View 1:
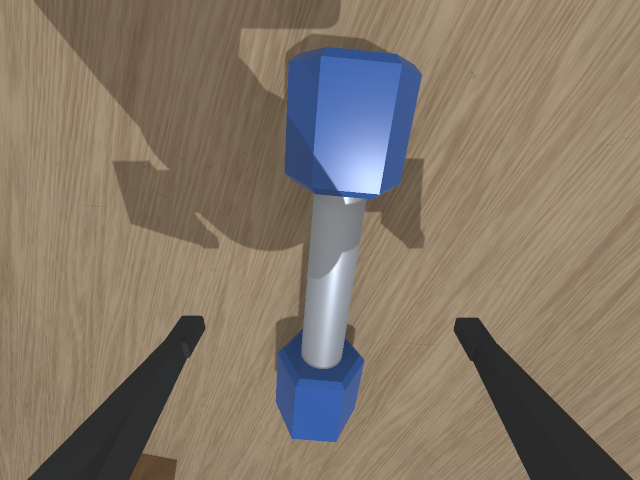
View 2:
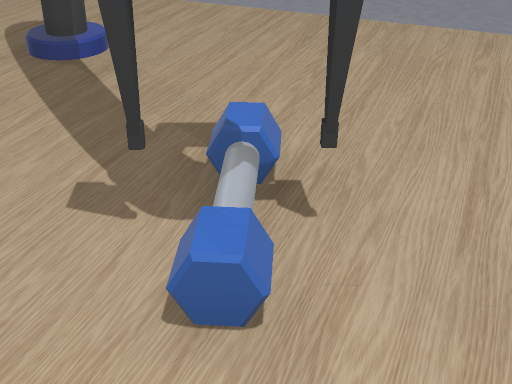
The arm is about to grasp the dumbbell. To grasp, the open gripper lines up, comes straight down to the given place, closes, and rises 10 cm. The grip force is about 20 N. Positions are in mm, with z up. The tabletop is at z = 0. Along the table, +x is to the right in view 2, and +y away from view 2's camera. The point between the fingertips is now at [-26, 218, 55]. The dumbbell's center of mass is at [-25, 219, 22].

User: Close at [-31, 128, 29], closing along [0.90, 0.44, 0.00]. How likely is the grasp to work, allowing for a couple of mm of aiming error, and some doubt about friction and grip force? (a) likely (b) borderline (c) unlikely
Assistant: c
